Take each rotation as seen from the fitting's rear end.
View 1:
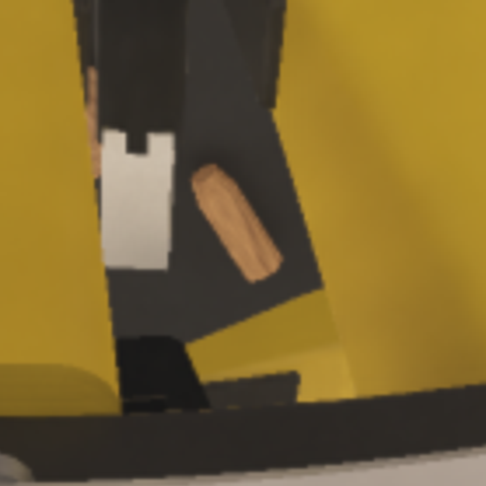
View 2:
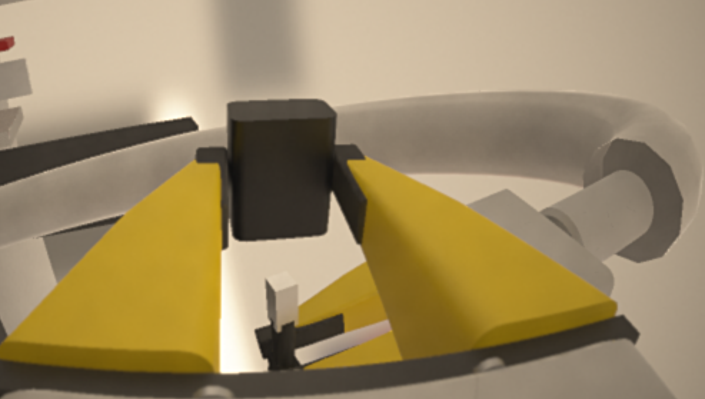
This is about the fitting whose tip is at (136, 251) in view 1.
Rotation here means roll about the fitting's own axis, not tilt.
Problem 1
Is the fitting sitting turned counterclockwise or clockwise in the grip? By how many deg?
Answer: Clockwise, 10 deg
